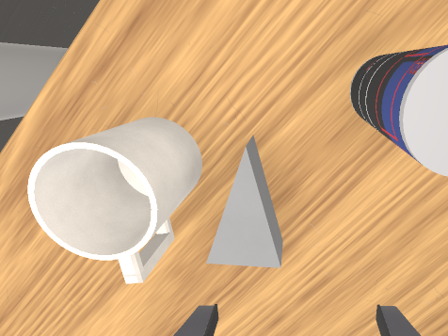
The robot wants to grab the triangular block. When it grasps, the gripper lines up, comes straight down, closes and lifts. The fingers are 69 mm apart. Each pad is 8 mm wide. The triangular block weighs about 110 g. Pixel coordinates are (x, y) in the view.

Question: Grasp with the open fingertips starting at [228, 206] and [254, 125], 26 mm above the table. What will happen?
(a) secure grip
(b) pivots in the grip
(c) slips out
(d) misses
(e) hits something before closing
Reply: e
